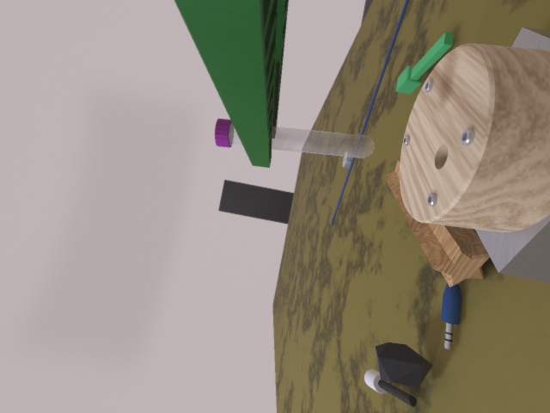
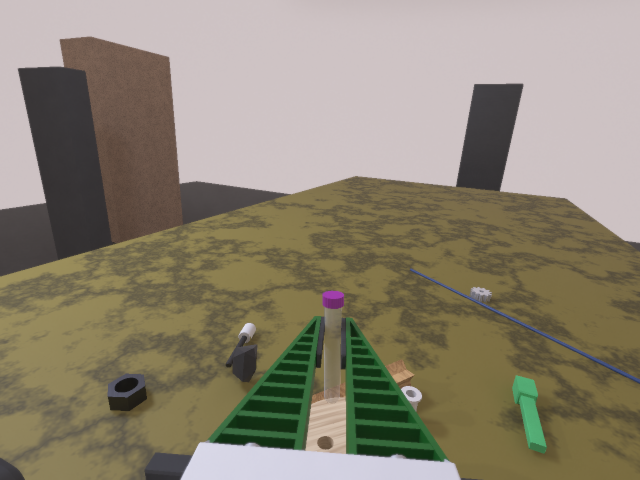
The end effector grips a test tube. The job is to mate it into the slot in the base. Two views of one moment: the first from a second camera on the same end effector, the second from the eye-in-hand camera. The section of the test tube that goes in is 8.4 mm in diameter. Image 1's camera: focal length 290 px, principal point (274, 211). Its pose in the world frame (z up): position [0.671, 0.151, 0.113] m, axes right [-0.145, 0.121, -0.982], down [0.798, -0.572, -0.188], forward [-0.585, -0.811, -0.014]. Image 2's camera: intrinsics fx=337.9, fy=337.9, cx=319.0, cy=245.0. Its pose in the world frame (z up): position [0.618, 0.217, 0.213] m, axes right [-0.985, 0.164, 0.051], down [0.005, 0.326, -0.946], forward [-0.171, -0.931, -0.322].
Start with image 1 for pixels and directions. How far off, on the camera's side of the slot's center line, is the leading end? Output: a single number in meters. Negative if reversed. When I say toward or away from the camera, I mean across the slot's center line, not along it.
-0.0037

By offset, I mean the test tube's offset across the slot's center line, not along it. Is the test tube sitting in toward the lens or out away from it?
out

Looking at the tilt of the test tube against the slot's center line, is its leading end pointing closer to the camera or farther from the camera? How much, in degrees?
0°

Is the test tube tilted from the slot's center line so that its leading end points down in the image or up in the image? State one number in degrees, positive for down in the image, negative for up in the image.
-1

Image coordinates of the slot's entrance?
(441, 156)

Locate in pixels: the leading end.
(373, 147)

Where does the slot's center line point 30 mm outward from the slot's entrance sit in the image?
(358, 147)

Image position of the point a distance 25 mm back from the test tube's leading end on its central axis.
(308, 141)

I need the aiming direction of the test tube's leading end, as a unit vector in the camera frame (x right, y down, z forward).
[0.99, 0.11, -0.04]

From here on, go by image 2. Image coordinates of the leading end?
(331, 401)

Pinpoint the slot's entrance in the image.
(325, 442)

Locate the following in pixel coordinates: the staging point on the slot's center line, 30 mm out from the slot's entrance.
(326, 394)

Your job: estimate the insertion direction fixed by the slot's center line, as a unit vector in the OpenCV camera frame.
[-0.02, 0.97, 0.24]

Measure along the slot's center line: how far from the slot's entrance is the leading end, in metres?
0.0235 m

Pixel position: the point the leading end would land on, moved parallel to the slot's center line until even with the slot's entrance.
(330, 439)

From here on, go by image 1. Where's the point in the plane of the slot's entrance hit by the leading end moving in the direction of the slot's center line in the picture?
(436, 154)

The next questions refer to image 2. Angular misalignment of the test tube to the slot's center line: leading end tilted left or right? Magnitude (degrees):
1° right

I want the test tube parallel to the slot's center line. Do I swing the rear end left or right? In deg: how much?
1° right
